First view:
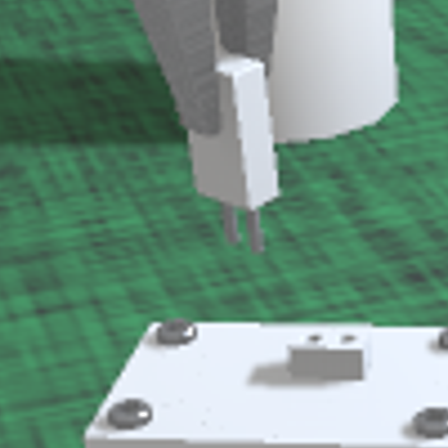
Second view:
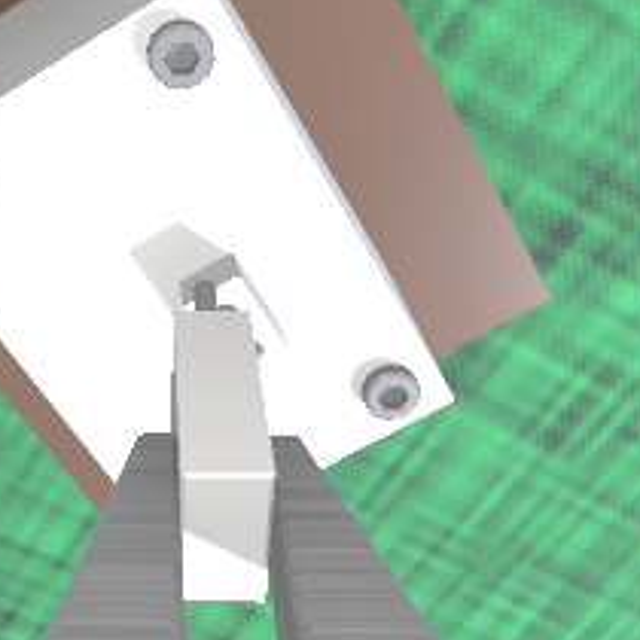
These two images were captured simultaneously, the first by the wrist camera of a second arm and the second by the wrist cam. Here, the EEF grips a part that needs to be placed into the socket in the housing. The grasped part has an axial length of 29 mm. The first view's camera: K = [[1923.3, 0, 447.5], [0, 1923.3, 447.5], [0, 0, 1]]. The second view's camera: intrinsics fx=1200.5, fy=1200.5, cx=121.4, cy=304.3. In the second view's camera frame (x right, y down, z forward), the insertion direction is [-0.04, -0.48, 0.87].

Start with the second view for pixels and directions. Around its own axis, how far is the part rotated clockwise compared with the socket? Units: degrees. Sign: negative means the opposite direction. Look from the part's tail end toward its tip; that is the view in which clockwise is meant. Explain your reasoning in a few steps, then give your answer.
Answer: Across its tip, its midline runs from (193, 315) to (214, 315)
Matched to the socket, that would run from (194, 320) to (213, 310)
So it's rolled about 32° clockwise
Answer: +32
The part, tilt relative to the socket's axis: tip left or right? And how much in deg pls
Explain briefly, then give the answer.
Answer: Tip at (204, 315)
20 mm back along its center line: (216, 455)
If it were straight, that would be at (232, 450)
The difference has a component of 16.6 px left
At about 13.77 px/mm, that's 16.6 / 13.77 = 1.2 mm
Its tail end leans asin(1.2 / 20) = 3° that way, so its tip points right
Answer: 3° right
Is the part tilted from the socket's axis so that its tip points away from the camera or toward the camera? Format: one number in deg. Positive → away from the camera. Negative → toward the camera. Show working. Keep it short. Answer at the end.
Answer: Tip at (204, 315)
20 mm back along its center line: (216, 455)
If it were straight, that would be at (232, 450)
The difference has a component of 2.6 px away from the camera
At about 11.15 px/mm, that's 2.6 / 11.15 = 0.2 mm
Its tail end leans asin(0.2 / 20) = 1° that way, so its tip points toward the camera
Answer: -1
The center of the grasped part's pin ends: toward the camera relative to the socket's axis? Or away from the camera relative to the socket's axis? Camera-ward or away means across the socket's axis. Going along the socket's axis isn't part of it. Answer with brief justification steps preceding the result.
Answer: The second view: tip at (204, 315), socket at (238, 333)
The first view: tip at (244, 246), socket at (328, 338)
Let g be the gap along the axis, d the offset away from the second view's camera, and s the offset to the right in the second view
s ≈ -2.8 mm
In the second view it looks -2.3 mm out along the axis: 0.52 g + 0.85 d + 0.02 s = -2.3
In the first view it looks 14.7 mm out along the axis: 0.89 g - 0.23 d + 0.38 s = 14.7
Solving: g = 14.7 mm, d = -11.6 mm
Answer: toward
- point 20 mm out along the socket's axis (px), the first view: (318, 216)
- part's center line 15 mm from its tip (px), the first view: (232, 153)
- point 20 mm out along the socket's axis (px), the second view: (268, 448)
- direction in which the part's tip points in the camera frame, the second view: [0.01, -0.50, 0.86]
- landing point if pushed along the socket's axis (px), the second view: (188, 241)
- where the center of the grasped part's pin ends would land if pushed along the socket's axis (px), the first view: (254, 333)
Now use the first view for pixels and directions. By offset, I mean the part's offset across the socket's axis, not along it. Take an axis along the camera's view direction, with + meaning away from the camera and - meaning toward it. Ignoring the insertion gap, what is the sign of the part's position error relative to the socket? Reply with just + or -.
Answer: +
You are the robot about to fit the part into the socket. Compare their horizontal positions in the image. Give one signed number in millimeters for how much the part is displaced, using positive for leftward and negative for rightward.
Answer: +11.2 mm
